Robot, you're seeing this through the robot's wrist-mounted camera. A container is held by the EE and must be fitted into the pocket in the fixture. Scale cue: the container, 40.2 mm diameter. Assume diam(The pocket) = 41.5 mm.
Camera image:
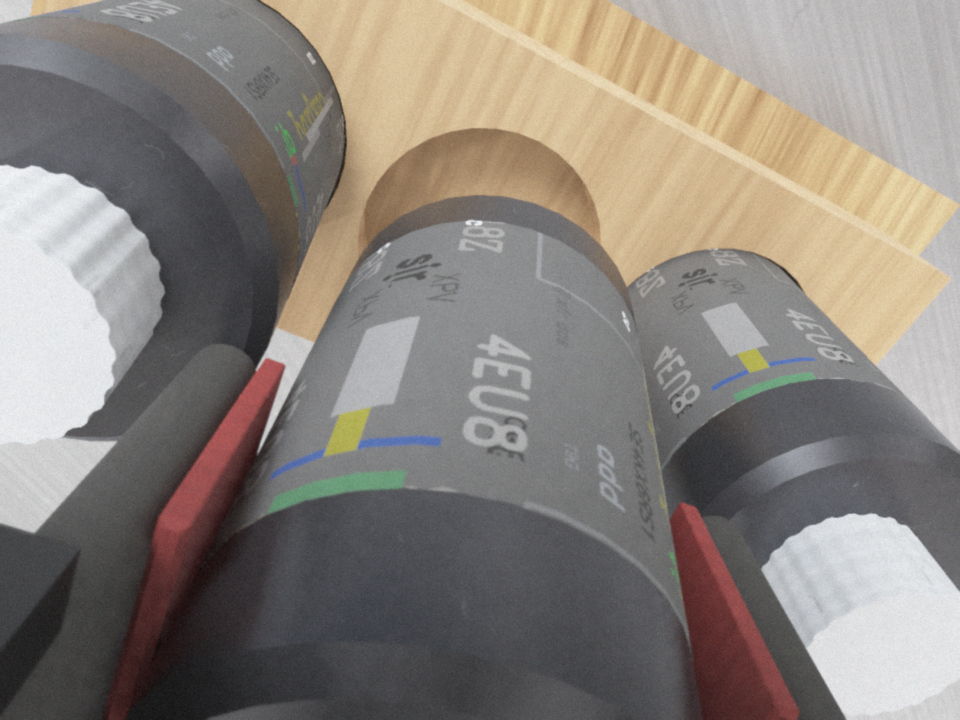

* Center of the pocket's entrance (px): (480, 251)
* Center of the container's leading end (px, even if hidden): (487, 326)
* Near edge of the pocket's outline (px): (465, 128)
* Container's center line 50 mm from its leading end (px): (440, 630)
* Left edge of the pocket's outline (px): (360, 265)
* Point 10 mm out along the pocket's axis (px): (483, 275)
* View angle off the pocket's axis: 22°
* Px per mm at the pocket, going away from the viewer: 5.5
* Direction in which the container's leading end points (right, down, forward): [0.09, -0.55, 0.83]
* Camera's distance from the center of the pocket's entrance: 12.9 cm
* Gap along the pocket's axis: 27.0 mm
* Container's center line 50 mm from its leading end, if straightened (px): (519, 608)
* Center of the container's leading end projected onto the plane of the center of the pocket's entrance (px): (478, 253)
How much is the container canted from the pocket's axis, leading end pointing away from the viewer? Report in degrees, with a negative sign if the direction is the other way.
-2
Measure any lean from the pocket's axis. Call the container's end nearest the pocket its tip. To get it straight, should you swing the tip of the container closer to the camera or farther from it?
farther
